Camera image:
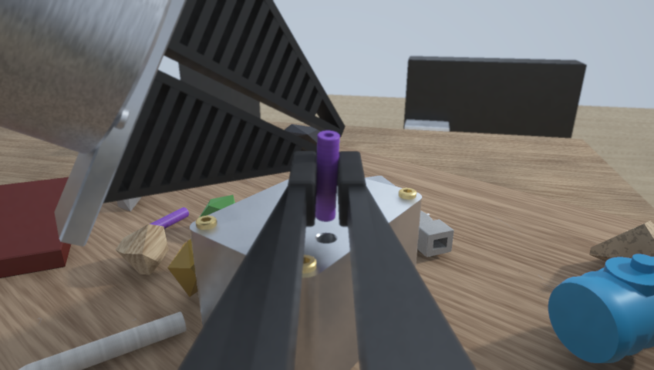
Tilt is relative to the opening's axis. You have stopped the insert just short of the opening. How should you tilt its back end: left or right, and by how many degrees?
Left, 2°
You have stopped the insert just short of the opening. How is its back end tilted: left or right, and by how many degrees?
Right, 2°
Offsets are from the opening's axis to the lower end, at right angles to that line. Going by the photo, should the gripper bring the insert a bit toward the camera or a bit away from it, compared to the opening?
A bit away from the camera, 3 mm.
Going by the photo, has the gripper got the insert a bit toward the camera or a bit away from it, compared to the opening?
A bit toward the camera, 3 mm.
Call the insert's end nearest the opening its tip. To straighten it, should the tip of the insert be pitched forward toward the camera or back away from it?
The tip should be pitched forward toward the camera.
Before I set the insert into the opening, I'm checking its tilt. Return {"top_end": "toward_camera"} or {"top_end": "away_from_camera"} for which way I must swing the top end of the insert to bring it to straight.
{"top_end": "away_from_camera"}
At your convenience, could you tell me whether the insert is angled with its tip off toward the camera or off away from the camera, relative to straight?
Away
